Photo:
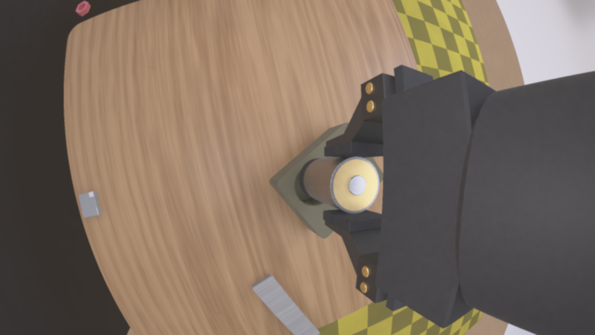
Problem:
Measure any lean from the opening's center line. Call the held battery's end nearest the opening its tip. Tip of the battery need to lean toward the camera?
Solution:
Yes

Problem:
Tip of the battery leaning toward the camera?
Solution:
No

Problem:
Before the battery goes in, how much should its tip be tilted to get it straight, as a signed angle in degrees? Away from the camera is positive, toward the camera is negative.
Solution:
-2°

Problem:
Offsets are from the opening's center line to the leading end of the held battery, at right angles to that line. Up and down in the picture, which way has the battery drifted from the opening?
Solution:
Up

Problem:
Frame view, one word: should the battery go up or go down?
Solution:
down
